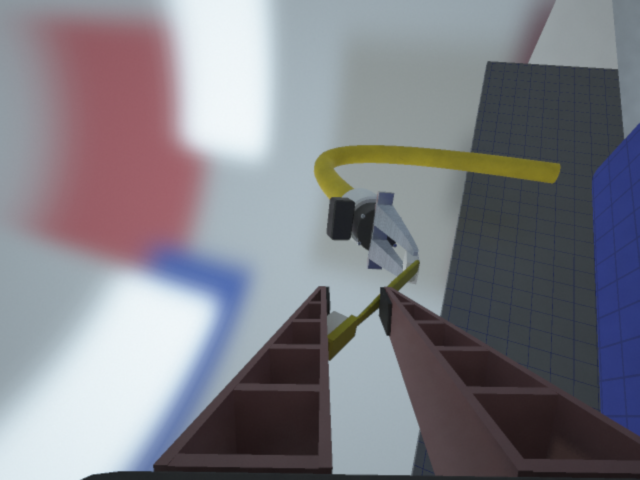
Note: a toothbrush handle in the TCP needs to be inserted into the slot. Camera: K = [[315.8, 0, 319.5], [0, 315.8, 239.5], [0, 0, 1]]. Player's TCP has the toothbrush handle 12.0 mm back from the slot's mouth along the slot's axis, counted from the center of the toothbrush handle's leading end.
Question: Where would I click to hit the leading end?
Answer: [417, 265]
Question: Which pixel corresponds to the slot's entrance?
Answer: [411, 273]
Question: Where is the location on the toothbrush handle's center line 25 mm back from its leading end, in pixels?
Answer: [407, 274]
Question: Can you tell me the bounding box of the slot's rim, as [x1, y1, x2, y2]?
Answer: [406, 264, 417, 281]
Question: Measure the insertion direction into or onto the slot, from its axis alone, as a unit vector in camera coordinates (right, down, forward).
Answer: [0.23, -0.28, 0.93]
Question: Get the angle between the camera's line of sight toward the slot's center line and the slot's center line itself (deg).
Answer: 22°
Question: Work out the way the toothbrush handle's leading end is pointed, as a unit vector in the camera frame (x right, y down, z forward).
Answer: [0.55, -0.22, 0.80]
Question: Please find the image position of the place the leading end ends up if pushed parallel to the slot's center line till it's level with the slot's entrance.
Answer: [417, 259]
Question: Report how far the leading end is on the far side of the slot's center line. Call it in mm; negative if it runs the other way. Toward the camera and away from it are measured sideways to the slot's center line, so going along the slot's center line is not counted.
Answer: -11.3
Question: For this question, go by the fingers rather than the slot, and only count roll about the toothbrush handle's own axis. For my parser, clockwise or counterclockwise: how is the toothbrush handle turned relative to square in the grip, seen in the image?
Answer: clockwise
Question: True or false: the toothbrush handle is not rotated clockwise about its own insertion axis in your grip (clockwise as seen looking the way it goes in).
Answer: False
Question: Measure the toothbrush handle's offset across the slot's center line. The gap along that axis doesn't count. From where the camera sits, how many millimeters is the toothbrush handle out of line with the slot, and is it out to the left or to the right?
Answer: 5.6 mm, to the right
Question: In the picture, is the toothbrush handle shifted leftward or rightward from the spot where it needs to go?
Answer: It's shifted rightward.
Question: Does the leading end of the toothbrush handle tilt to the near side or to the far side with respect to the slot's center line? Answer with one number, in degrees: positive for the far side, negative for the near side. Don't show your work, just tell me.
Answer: 5
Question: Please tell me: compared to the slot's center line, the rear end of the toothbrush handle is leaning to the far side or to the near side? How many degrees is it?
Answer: Near side, 5°
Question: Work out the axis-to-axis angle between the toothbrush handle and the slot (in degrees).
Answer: 20°
